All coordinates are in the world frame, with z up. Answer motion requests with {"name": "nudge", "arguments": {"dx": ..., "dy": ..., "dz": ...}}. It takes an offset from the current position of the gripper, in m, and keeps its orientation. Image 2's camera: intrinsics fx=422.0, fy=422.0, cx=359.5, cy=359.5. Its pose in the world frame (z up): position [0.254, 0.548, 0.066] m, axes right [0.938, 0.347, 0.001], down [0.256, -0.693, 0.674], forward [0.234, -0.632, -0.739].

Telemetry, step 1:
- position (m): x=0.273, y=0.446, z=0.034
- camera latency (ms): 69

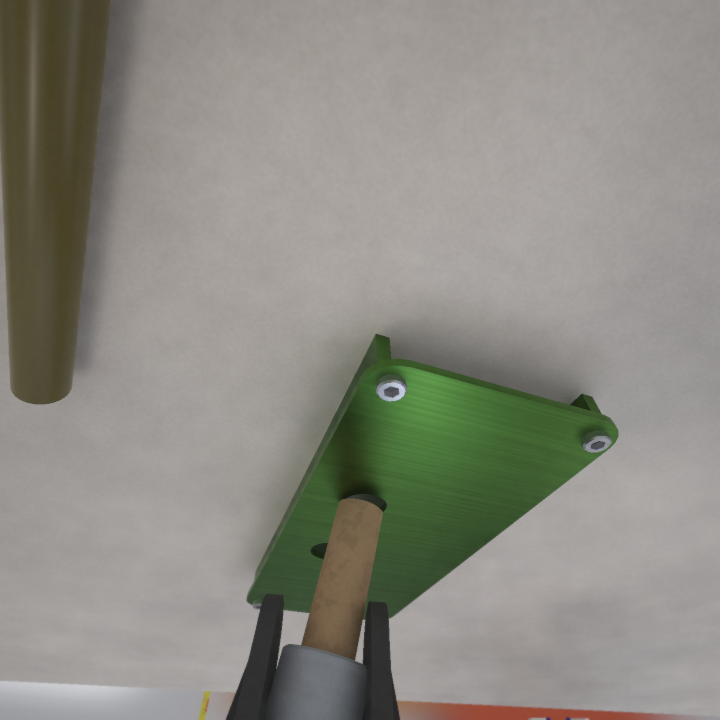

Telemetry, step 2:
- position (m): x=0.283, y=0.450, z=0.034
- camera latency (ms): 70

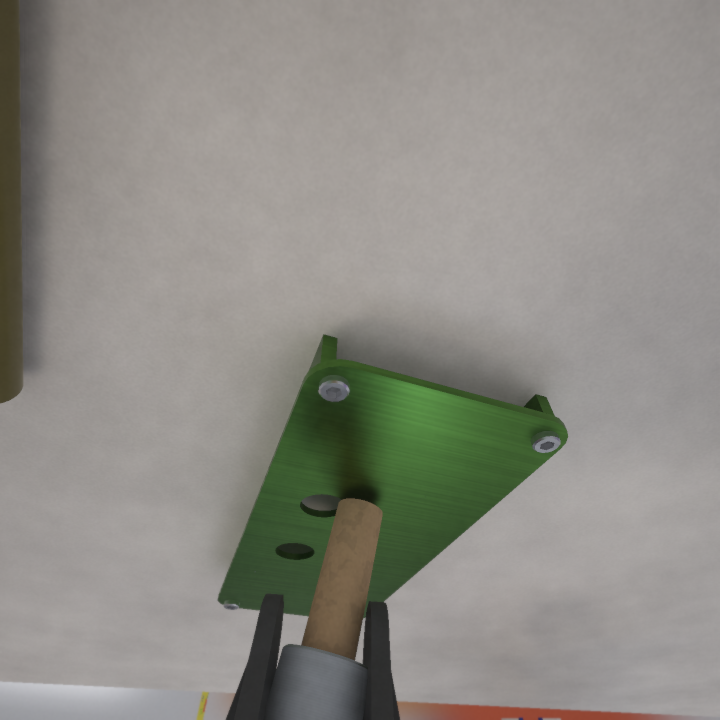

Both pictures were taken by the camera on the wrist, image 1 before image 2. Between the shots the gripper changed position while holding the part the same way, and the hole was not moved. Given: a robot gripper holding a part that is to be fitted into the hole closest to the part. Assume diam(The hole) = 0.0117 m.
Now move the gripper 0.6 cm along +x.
{"name": "nudge", "arguments": {"dx": 0.006, "dy": 0.000, "dz": 0.000}}
